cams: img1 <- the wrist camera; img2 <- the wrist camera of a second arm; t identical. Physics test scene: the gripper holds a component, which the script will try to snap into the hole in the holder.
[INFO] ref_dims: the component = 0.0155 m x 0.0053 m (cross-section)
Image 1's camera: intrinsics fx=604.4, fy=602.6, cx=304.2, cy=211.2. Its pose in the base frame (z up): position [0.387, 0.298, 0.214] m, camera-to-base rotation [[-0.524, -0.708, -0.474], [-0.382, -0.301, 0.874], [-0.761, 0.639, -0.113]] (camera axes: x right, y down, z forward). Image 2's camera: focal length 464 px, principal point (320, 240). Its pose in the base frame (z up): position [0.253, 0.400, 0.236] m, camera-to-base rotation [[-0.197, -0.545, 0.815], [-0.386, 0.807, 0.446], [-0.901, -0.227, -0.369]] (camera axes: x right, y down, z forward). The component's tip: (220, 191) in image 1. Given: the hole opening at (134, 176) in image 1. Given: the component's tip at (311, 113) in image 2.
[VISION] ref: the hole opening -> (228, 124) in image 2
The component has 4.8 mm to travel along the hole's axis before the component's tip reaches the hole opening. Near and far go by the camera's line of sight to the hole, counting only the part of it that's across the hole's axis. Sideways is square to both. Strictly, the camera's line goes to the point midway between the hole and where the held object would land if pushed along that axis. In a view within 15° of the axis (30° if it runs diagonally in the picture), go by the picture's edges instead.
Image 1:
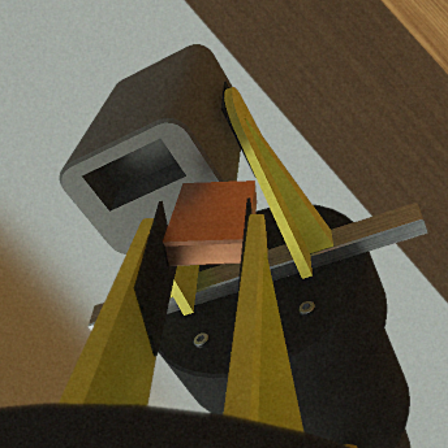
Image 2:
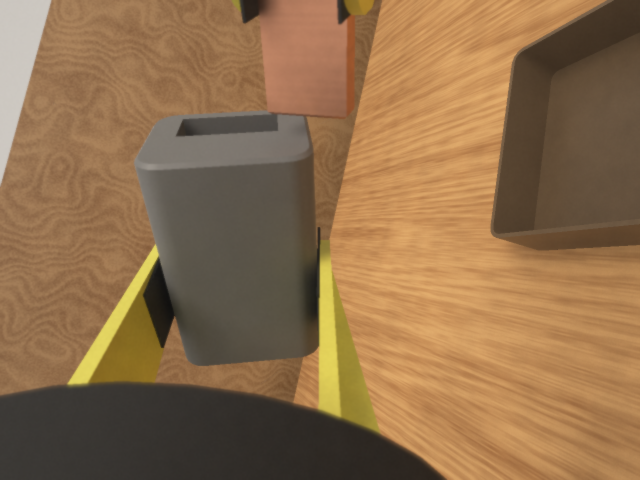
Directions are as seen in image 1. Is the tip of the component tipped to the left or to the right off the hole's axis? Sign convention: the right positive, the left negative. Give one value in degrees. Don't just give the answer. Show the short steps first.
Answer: Tip at (220, 191)
20 mm back along its center line: (209, 242)
If it were straight, that would be at (211, 245)
The difference has a component of 3.4 px to the left
At about 5.34 px/mm, that's 3.4 / 5.34 = 0.6 mm
Its rear end leans asin(0.6 / 20) = 2° that way, so its tip points to the right
So: 2
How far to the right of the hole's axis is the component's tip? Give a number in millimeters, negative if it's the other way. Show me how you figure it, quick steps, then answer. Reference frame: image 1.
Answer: Tip at (220, 191), hole at (134, 176)
Gap along the axis ≈ 4.8 mm
Pushed straight in, it lands at (222, 180)
Its miss has a component of 85.9 px to the right
Scale that way ≈ 4.6 px/mm
Offset = 85.9 / 4.6 = 18.7 mm
So: 18.7
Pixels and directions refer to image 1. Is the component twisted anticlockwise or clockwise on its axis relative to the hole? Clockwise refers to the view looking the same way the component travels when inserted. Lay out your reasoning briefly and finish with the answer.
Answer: Across its tip, its midline runs from (187, 192) to (253, 190)
Matched to the hole, that would run from (192, 204) to (249, 178)
So it's rolled about 24° clockwise
So: clockwise
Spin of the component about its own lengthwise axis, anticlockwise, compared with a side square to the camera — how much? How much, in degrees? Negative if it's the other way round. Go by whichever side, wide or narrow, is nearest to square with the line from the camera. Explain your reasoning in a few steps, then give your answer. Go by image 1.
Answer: Across its tip, its midline runs from (187, 192) to (253, 190)
Square to the camera, that would run from (187, 184) to (253, 198)
So it's rolled about 17° anticlockwise
So: 17
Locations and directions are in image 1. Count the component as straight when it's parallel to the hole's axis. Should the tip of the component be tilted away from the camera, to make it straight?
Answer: No
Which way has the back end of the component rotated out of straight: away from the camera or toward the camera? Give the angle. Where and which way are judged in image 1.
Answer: Toward the camera, 2°
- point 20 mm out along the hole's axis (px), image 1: (113, 226)
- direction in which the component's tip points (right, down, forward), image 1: [-0.01, -0.51, 0.86]
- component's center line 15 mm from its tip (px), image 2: (307, 26)
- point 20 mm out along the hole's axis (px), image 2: (214, 20)
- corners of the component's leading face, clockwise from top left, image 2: (271, 114), (280, 107), (350, 112), (344, 119)
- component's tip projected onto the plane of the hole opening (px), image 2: (311, 137)
